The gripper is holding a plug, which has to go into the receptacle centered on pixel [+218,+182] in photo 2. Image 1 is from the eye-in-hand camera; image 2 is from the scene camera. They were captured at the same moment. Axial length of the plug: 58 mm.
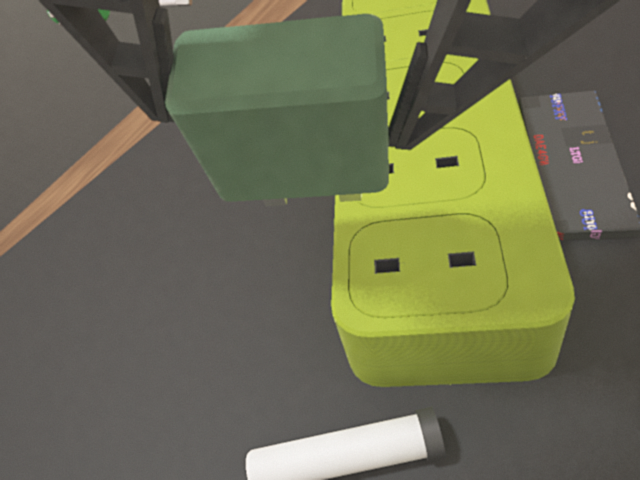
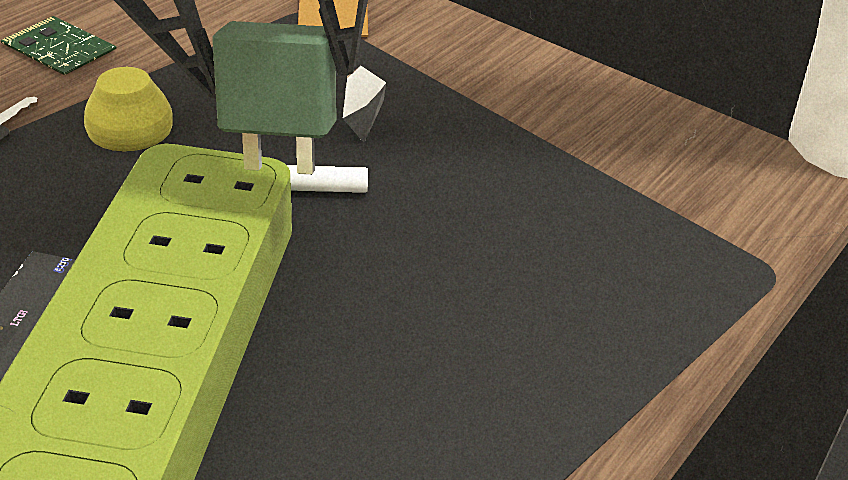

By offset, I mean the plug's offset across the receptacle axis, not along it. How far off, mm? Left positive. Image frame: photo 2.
-25.1 mm

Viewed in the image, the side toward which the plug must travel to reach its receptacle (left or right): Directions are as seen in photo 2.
Left

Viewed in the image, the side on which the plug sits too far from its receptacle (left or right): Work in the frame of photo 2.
Right

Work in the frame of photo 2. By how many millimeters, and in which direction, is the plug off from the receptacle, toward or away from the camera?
20.6 mm toward the camera

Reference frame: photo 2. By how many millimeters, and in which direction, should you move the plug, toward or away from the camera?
20.6 mm away from the camera

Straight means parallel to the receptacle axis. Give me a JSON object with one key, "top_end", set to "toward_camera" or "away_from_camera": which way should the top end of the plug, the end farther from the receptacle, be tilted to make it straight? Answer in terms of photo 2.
{"top_end": "toward_camera"}

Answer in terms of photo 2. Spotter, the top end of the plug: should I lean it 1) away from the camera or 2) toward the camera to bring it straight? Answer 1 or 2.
2
